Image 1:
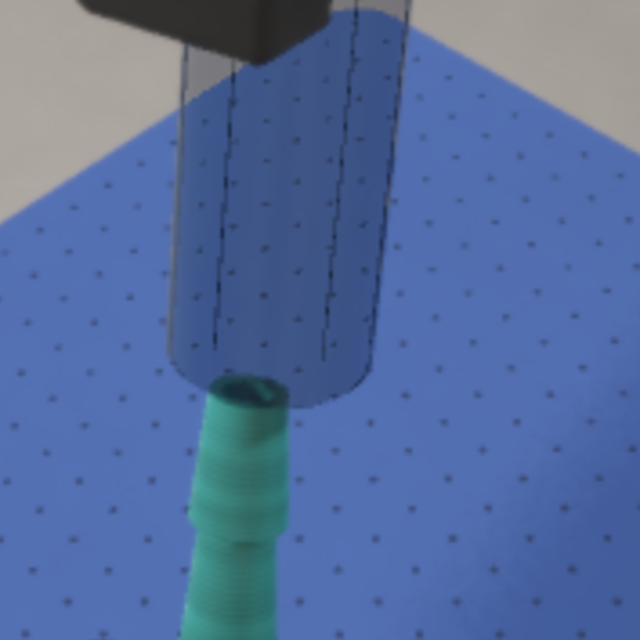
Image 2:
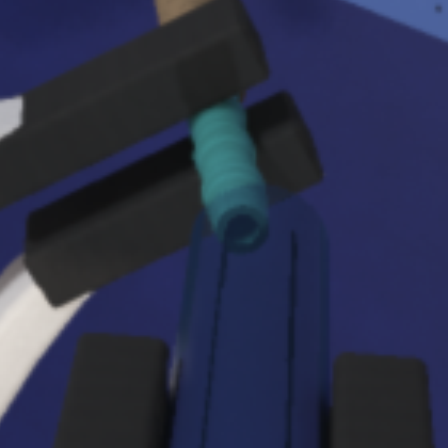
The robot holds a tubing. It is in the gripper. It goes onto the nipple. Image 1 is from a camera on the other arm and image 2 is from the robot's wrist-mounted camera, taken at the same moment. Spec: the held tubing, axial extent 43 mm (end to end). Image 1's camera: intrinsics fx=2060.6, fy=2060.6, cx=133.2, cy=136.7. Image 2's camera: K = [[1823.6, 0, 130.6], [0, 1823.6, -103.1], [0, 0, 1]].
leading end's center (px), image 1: (268, 353)
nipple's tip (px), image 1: (248, 391)
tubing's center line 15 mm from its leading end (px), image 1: (290, 84)
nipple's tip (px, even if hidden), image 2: (242, 229)
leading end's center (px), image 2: (259, 244)
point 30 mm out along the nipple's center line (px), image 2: (292, 445)
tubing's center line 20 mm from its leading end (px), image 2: (248, 400)
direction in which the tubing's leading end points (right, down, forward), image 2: [0.10, -0.32, 0.94]
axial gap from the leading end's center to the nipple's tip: 2 mm
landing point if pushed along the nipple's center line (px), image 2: (257, 233)
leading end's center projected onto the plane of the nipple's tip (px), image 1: (265, 385)

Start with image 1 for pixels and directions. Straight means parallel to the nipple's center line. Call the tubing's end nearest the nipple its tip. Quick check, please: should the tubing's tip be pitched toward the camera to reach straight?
Yes

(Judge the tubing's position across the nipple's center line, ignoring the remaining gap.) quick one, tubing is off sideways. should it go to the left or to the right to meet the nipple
to the left

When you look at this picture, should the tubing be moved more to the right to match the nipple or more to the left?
left

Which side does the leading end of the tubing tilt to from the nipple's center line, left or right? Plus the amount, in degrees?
0°

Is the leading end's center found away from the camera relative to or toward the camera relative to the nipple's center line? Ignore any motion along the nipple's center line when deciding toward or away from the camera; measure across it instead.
away

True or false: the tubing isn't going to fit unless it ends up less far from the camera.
True
